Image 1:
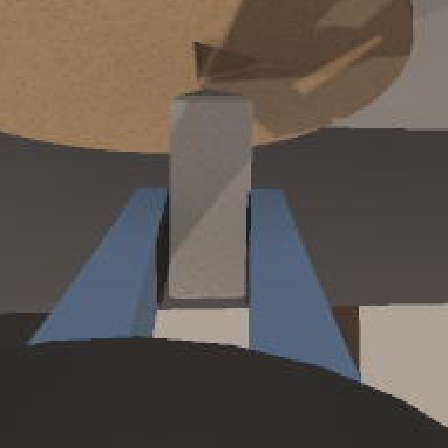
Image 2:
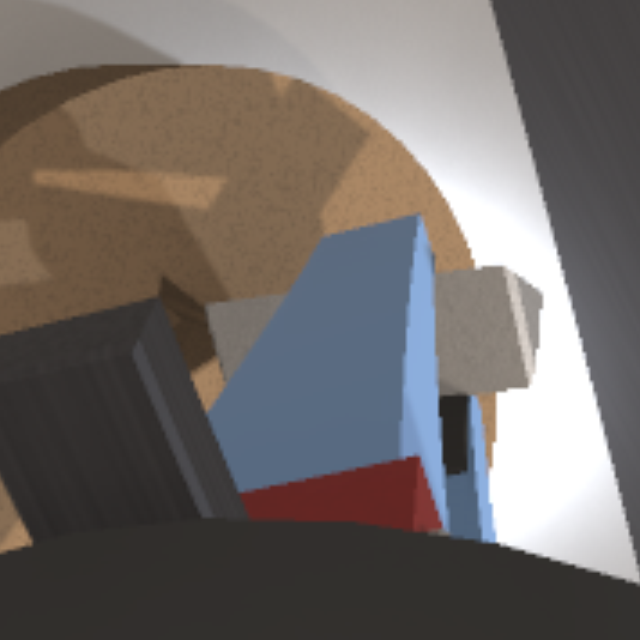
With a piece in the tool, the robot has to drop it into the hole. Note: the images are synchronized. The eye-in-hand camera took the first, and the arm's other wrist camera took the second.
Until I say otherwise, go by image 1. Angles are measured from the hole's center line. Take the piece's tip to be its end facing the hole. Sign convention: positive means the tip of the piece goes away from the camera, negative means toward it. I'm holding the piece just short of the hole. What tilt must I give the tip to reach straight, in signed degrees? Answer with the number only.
32
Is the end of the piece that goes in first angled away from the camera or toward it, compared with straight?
toward
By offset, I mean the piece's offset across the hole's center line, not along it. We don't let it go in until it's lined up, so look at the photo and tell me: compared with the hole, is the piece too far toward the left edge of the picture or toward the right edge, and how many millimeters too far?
Toward the left edge, 2.1 mm
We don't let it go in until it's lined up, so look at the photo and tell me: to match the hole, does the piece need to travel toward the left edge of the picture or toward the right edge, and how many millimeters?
Toward the right edge, 2.1 mm
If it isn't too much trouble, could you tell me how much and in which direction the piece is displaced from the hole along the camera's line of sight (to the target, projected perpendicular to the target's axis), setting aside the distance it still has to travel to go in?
2.5 mm away from the camera
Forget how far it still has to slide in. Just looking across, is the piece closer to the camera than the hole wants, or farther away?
farther away
